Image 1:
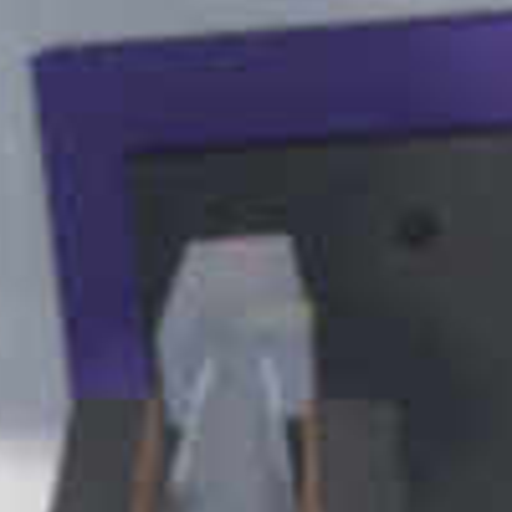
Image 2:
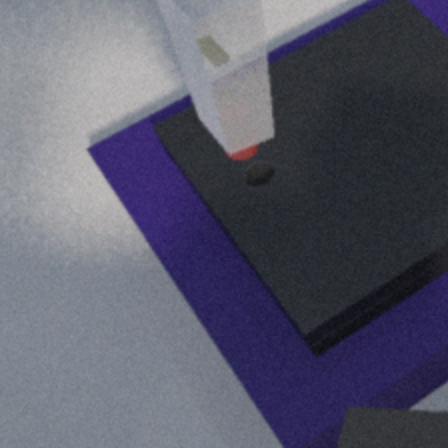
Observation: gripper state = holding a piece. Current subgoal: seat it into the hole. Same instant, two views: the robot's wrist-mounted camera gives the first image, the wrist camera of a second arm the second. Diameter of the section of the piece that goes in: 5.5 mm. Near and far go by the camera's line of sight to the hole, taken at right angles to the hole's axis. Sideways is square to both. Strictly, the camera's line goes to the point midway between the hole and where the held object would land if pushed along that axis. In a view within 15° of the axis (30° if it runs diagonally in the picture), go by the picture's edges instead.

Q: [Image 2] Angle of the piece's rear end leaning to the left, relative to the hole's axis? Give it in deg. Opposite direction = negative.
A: -8
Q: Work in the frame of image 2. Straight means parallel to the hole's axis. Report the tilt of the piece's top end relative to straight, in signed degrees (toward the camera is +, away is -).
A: -6°
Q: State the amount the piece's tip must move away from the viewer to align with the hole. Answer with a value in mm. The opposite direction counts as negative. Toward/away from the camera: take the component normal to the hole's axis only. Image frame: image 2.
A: 20
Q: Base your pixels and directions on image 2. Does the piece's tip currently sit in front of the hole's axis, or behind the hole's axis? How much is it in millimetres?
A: 20 mm in front
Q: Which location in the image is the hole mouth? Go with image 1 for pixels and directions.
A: (420, 228)
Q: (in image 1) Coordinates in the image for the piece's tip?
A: (243, 254)
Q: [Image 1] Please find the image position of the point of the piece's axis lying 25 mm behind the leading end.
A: (238, 348)
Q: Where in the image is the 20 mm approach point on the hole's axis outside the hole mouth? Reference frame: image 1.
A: (417, 265)
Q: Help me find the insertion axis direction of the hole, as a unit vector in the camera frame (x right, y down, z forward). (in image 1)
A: [0.13, -0.30, 0.95]
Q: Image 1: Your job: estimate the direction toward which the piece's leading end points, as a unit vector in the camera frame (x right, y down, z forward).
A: [0.04, -0.44, 0.89]
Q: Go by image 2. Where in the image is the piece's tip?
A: (241, 149)
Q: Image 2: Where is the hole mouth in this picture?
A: (259, 173)
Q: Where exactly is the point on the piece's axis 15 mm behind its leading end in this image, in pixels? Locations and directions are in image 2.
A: (224, 76)
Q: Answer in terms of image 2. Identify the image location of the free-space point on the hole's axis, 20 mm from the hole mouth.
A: (229, 106)
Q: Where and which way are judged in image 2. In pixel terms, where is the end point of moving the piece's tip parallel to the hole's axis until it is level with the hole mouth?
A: (285, 248)
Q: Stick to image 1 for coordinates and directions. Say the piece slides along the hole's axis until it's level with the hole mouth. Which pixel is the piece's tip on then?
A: (268, 201)
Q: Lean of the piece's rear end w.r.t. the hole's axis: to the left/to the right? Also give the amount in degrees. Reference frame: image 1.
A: 5° right
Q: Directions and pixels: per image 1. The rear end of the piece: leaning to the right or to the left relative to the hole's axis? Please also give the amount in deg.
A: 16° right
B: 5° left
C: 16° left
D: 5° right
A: D
